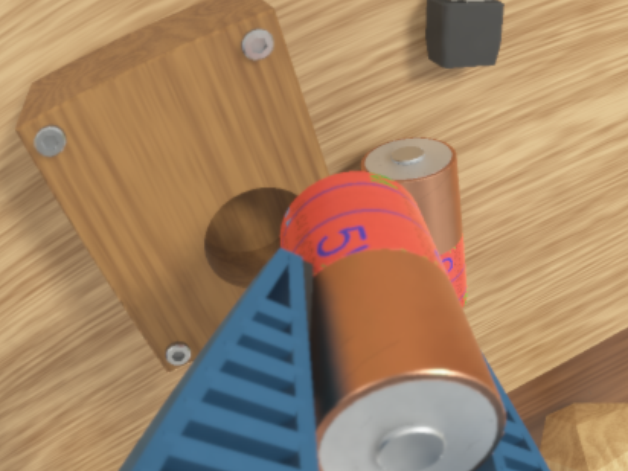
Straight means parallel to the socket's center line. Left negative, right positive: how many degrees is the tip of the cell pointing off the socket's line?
10°
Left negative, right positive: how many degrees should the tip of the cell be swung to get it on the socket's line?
-10°
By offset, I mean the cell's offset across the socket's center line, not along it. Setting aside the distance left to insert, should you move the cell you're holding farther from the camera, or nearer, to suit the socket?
Farther
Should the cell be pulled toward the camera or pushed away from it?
pushed
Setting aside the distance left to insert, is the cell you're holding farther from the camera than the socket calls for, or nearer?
Nearer
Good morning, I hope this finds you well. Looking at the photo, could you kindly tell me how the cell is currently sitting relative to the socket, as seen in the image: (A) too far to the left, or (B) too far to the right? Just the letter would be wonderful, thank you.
B
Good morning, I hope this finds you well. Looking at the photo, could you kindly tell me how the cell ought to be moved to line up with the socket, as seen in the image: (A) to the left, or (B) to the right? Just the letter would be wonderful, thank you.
A
